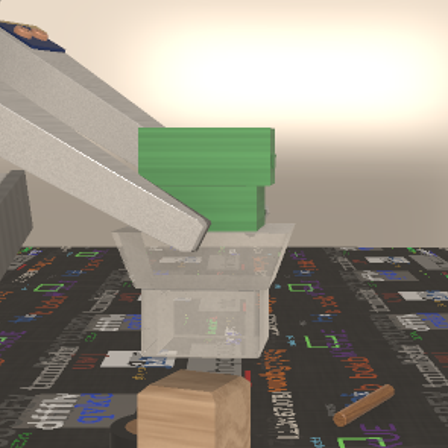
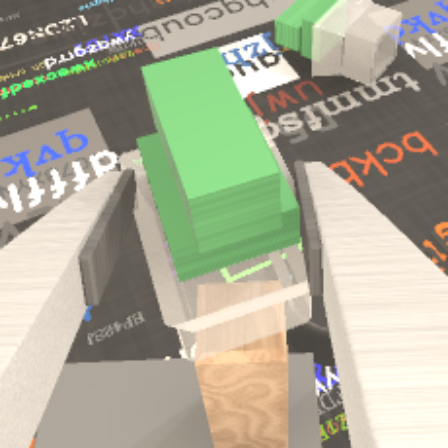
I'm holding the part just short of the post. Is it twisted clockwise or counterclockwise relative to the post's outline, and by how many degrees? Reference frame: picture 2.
Counterclockwise, 18 degrees.
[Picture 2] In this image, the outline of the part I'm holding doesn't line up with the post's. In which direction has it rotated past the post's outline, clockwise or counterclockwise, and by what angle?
Counterclockwise, 18°.
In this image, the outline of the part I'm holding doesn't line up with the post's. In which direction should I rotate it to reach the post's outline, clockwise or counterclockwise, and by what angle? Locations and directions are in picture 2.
Clockwise, 18°.
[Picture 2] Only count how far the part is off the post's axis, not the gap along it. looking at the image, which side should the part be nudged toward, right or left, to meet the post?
right
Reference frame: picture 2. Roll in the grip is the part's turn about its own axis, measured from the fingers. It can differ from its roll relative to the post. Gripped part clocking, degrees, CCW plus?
+18°
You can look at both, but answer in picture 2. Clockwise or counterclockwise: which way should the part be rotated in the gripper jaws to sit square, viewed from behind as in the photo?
Clockwise
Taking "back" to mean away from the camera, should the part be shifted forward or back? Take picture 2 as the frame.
forward
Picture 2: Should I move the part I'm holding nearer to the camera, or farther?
I should move it nearer.
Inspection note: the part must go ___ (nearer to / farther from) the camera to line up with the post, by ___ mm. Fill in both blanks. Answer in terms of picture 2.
Nearer to, 2.8 mm
